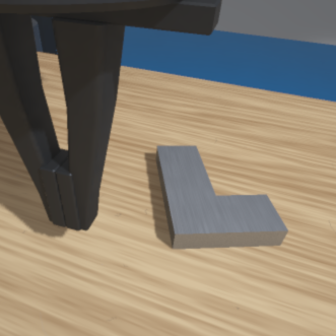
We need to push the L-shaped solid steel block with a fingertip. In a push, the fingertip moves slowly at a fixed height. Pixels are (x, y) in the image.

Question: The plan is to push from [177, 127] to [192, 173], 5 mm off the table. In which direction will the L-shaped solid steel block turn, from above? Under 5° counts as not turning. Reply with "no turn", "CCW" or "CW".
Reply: no turn
